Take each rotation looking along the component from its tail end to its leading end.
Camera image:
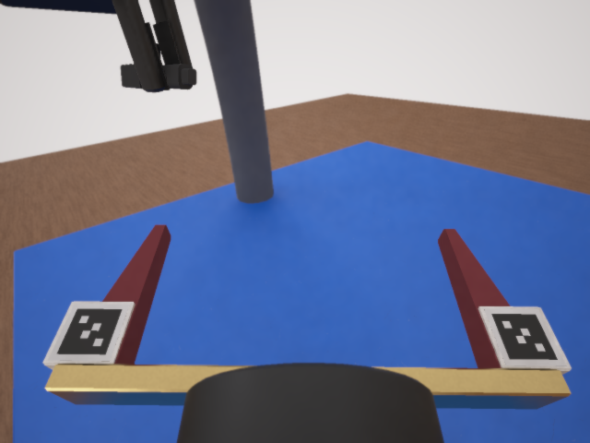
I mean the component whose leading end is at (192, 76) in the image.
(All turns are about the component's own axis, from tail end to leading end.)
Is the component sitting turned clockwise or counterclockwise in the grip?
Counterclockwise
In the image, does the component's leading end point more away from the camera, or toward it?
Toward
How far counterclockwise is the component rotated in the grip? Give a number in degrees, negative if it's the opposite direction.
17
